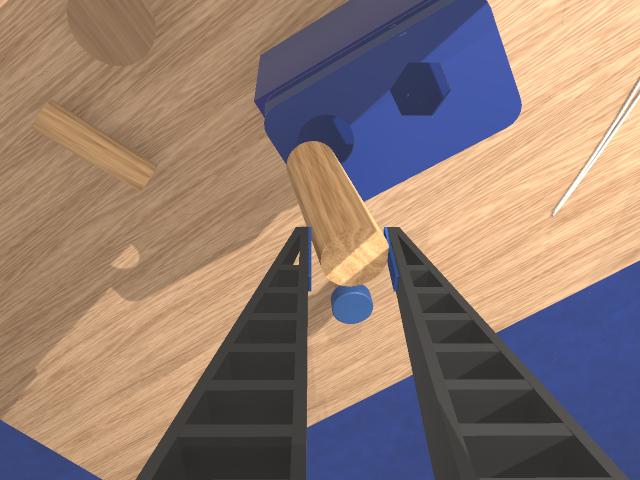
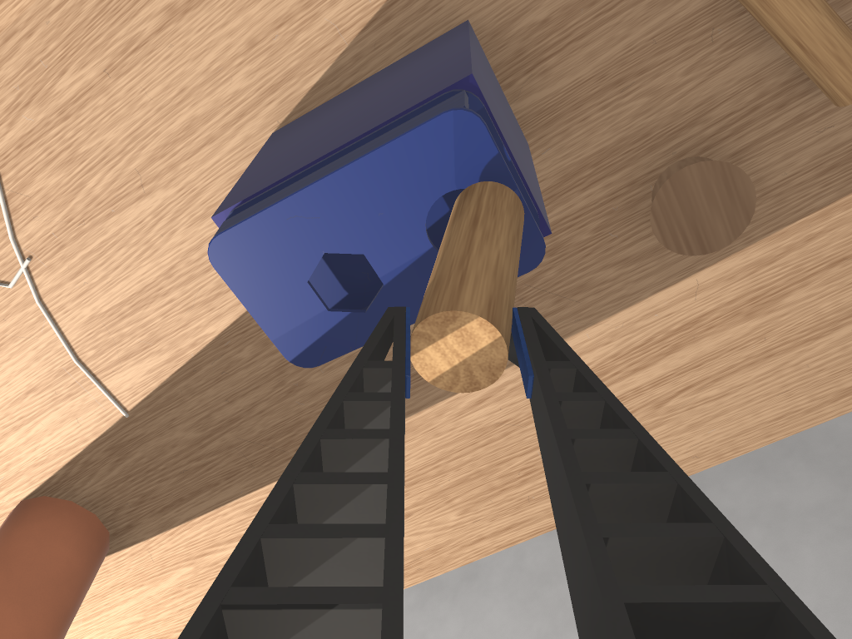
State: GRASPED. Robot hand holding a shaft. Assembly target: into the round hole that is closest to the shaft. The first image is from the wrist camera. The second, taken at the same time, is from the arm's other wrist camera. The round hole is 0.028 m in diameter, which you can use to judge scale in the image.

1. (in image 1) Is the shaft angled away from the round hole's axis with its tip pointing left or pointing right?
Left
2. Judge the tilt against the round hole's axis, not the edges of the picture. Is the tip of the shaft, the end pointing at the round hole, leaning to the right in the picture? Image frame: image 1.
No
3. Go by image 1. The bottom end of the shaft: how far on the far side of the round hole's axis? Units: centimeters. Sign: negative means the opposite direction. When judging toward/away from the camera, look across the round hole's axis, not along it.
0.7
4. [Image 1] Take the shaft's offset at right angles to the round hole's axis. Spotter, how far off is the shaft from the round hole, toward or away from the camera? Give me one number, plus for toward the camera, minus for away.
-7 mm
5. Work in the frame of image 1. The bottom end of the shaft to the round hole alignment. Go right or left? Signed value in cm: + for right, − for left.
0.9
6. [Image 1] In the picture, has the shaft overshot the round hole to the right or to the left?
It has overshot to the left.
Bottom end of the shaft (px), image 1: (311, 165)
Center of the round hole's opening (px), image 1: (325, 142)
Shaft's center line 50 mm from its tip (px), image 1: (334, 214)
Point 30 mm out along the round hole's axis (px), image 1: (331, 168)
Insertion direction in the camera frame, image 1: [-0.07, -0.53, 0.85]
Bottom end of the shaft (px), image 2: (488, 215)
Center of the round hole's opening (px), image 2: (465, 226)
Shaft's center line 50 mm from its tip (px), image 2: (471, 288)
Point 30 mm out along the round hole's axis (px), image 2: (465, 265)
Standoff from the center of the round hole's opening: 0.8 cm
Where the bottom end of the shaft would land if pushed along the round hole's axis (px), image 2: (487, 205)
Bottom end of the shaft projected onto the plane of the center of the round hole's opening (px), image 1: (310, 158)
